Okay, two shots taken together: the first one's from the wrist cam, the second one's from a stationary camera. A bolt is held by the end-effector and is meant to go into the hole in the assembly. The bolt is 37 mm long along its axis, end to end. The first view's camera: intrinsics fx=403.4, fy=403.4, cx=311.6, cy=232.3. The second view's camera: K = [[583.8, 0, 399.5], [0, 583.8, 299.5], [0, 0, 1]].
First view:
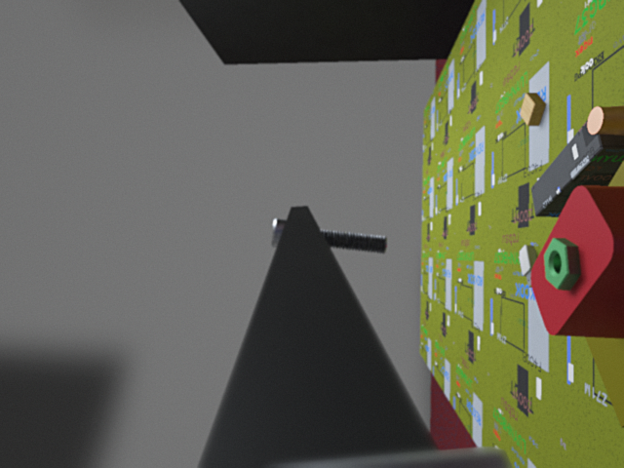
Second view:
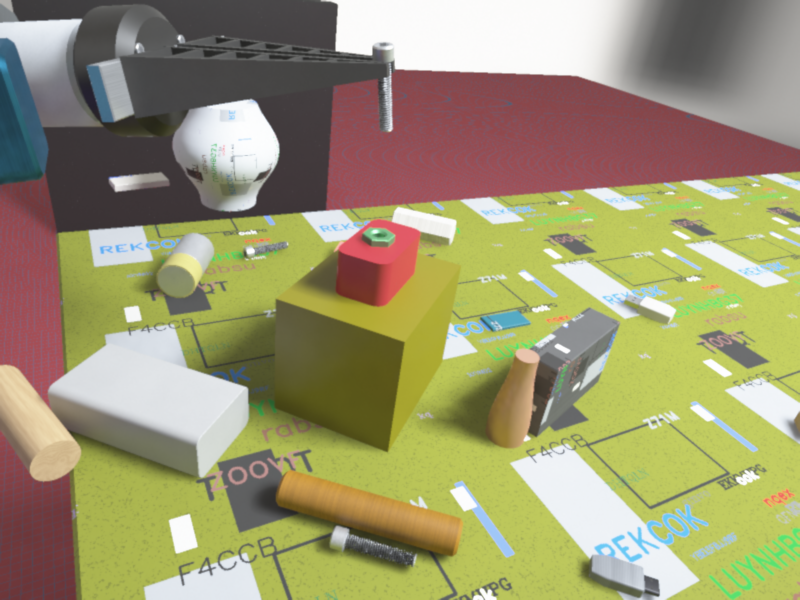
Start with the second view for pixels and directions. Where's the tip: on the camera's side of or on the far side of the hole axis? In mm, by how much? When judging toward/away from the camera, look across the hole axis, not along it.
6.0 mm to the camera's side
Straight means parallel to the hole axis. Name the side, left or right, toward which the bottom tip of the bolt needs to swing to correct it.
left
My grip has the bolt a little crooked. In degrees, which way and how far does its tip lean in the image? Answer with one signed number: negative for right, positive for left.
-8°
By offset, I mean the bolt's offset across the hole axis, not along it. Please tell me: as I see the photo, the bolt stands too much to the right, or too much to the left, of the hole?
Too much to the left
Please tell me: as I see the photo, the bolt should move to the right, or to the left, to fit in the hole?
To the right
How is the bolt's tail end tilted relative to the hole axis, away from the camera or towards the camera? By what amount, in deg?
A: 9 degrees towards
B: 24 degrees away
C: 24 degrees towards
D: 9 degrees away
A
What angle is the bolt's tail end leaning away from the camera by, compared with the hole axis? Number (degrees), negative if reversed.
-9
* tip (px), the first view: (384, 245)
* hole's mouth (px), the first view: (554, 263)
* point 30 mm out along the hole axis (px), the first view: (458, 260)
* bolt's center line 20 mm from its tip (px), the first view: (324, 238)
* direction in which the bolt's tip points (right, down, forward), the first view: [0.99, 0.11, 0.08]
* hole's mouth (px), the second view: (378, 233)
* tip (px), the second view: (385, 129)
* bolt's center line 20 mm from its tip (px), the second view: (384, 84)
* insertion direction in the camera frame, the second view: [-0.12, 0.85, 0.51]
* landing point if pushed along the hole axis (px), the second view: (374, 238)
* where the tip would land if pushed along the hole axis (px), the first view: (562, 249)
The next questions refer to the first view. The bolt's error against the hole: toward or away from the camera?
Toward
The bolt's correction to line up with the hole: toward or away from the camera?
Away
